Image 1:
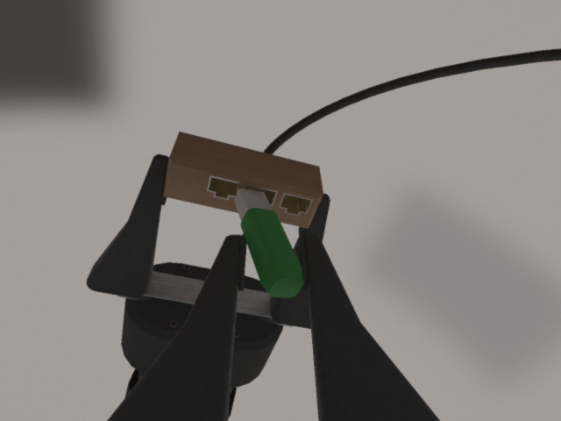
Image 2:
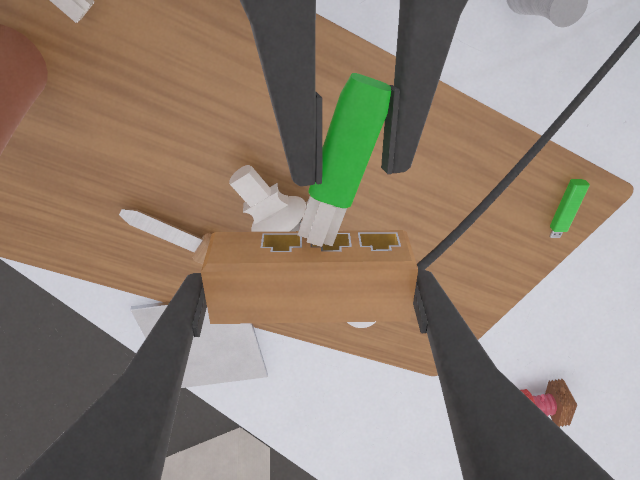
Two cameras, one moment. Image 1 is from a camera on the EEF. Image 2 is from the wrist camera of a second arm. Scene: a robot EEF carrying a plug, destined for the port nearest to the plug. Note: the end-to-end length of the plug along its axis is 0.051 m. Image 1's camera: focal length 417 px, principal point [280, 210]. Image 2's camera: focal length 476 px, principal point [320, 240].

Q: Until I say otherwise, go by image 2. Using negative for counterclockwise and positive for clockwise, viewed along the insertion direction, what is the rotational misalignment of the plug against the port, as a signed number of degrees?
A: +7.2°
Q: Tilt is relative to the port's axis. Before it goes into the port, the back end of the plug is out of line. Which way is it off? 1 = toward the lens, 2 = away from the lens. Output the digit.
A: 2
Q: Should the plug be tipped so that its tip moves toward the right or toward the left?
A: Its tip should move toward the right.
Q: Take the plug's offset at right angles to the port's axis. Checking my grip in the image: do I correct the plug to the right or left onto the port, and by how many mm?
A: Right, 4.8 mm
